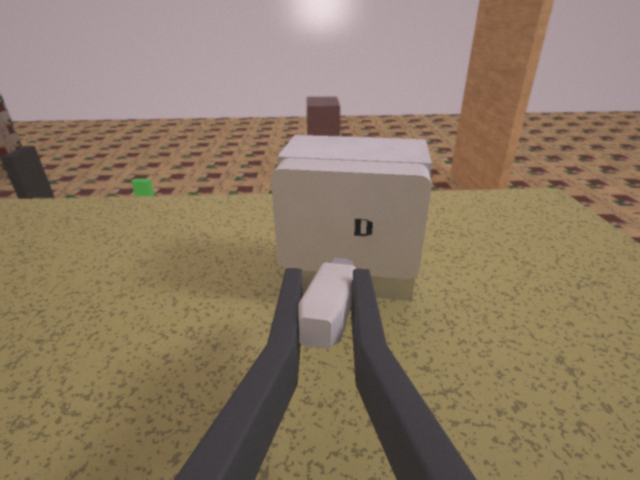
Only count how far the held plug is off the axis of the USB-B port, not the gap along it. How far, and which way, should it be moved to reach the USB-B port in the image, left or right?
5.3 mm right
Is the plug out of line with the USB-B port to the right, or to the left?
left
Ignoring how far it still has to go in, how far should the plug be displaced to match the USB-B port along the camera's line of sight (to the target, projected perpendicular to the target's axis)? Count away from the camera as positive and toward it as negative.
-6.7 mm
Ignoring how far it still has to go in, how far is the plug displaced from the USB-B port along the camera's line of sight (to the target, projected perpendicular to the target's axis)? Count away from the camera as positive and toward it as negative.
+6.7 mm
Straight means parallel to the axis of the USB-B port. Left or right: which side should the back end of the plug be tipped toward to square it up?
Right
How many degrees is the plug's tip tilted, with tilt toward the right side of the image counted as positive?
4°
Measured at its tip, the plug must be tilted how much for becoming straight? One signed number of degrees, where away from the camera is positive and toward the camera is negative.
-13°
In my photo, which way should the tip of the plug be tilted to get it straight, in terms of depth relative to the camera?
Toward the camera
